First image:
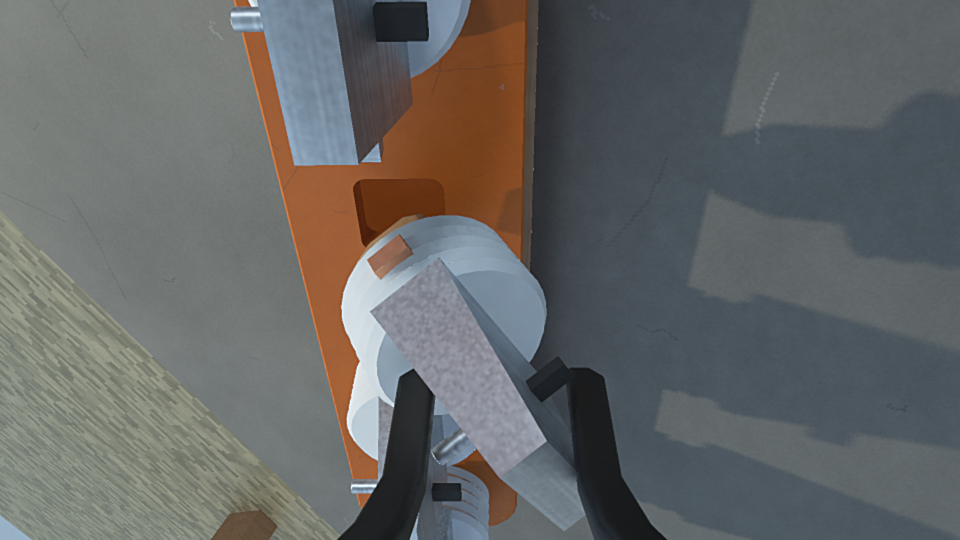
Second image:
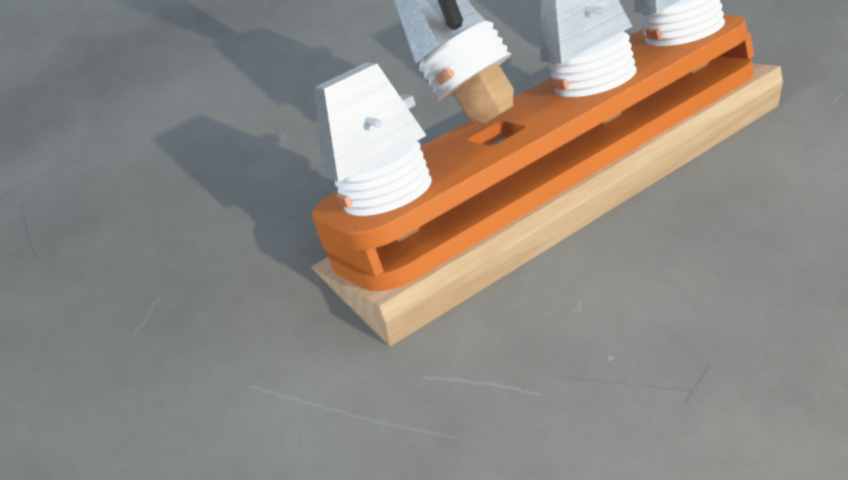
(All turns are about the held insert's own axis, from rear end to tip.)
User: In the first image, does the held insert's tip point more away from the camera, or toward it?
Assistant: away
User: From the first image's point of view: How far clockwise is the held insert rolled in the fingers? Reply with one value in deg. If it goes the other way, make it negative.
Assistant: -29
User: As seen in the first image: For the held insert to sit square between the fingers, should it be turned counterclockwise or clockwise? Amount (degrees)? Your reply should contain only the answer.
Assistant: 29° clockwise
